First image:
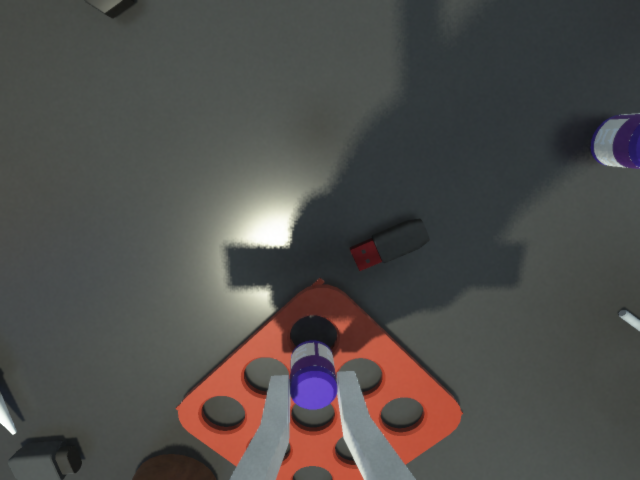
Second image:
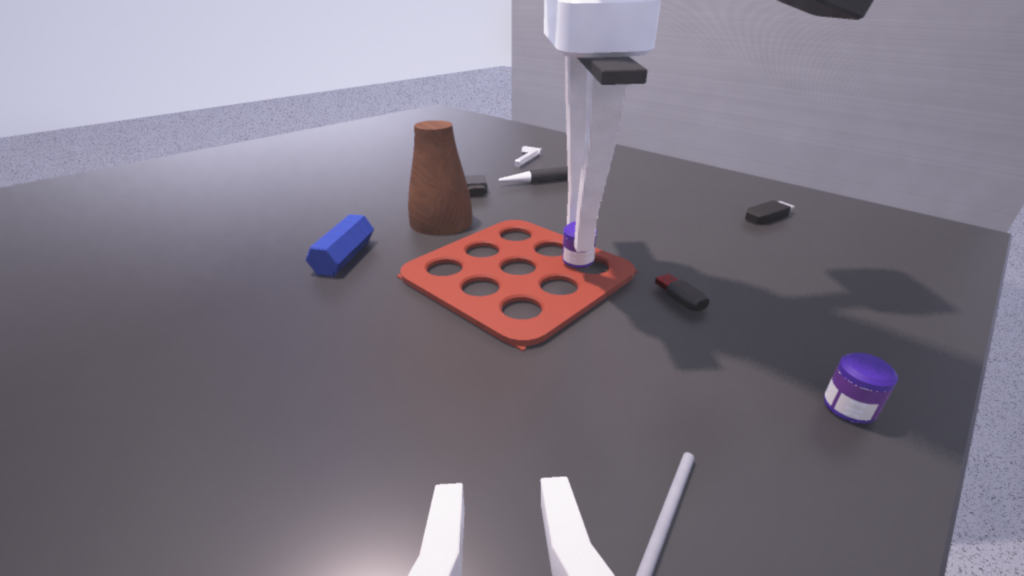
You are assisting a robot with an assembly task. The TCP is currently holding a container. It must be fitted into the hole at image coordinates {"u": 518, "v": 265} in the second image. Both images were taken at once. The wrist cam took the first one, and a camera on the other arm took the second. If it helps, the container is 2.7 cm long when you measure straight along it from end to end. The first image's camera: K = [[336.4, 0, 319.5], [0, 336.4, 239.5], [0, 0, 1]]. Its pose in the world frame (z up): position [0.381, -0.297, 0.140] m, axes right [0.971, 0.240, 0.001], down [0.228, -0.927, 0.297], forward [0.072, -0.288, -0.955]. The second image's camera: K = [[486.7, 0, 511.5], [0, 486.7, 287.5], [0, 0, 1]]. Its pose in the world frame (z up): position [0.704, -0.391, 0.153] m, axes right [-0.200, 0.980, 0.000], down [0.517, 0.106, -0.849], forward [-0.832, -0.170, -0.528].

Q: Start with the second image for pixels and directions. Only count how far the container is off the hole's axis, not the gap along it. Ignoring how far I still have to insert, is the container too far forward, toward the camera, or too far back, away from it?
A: It's too far back.

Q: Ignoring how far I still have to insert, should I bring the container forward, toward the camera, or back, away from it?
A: I should bring it forward.

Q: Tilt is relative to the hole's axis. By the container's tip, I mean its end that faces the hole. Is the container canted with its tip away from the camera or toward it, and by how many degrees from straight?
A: Tip away from the camera, 3.5°

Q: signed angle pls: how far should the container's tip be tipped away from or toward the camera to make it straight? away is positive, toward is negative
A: -3.5°

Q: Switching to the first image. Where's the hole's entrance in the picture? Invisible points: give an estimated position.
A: x=312, y=416

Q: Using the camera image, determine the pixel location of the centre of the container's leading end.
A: x=311, y=355

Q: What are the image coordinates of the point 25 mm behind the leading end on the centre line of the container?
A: x=313, y=391

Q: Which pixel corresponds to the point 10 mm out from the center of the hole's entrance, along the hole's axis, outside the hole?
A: x=312, y=431

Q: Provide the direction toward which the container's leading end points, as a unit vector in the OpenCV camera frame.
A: [-0.06, -0.31, 0.95]

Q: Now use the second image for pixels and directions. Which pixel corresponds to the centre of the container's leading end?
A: x=577, y=261

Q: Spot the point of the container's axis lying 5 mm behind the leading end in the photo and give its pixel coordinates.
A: x=578, y=255

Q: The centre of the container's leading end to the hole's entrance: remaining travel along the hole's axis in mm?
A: 1.8 mm

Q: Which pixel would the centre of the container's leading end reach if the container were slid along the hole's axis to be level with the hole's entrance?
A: x=577, y=263

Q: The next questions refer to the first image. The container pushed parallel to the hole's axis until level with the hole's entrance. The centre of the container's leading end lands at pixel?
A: x=311, y=353

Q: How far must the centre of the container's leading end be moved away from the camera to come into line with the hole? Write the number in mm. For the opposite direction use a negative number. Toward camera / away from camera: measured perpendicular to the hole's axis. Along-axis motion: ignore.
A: 41.5

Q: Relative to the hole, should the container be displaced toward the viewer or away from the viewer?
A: Away from the viewer
